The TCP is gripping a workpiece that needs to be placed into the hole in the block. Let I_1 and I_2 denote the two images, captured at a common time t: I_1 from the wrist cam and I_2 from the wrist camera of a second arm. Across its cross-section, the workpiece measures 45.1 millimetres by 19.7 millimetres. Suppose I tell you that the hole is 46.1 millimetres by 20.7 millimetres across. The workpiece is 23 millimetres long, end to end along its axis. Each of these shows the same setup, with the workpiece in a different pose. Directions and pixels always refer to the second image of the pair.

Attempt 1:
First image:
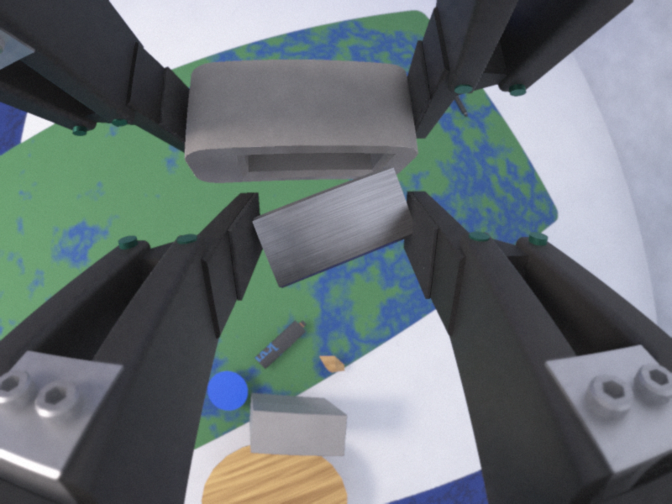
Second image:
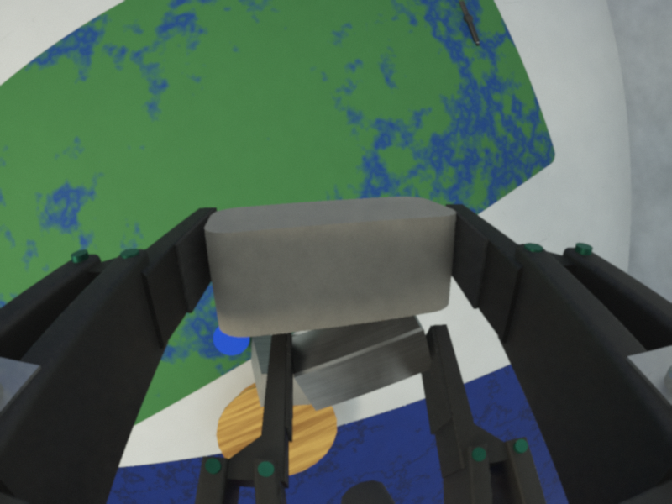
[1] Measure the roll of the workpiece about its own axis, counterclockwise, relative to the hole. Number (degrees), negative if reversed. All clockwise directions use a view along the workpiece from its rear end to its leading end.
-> +5
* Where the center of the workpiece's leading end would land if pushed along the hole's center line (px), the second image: x=351, y=304
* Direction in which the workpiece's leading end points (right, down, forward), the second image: [-0.31, -0.80, -0.51]

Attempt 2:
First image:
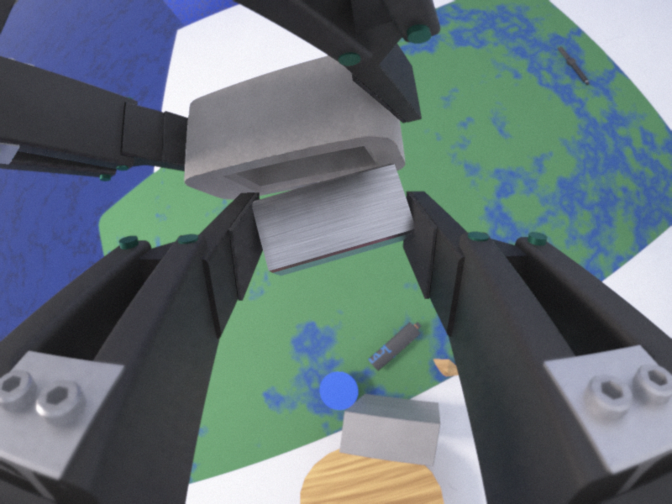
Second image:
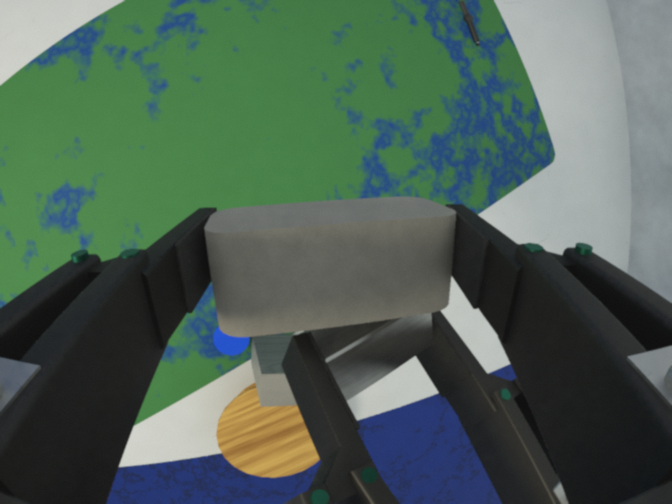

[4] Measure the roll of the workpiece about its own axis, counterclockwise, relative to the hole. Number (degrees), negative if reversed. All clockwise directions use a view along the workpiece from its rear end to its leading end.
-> -19
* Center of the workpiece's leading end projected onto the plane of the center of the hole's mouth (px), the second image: x=364, y=296
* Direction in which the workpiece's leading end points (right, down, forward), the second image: [-0.20, -0.89, -0.42]

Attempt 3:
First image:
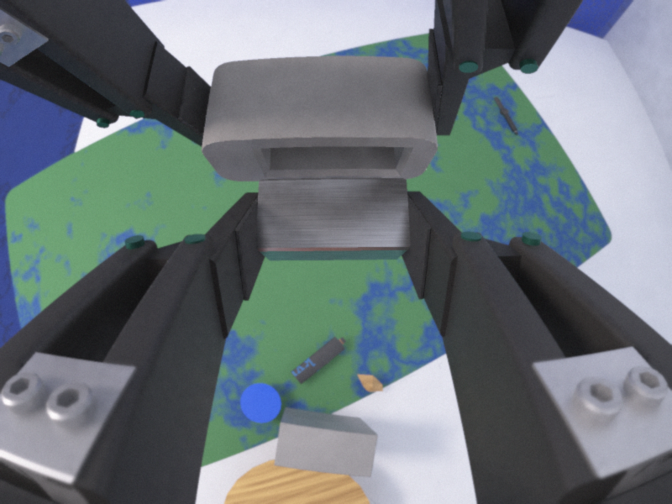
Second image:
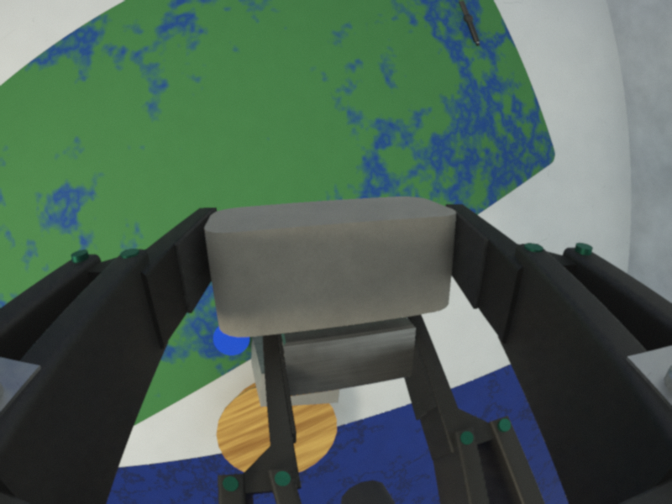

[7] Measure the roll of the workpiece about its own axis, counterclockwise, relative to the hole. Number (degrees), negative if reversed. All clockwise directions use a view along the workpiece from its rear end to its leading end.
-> 0
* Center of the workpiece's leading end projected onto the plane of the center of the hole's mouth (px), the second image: x=344, y=298
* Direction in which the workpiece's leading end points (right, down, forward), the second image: [-0.02, -0.95, -0.31]
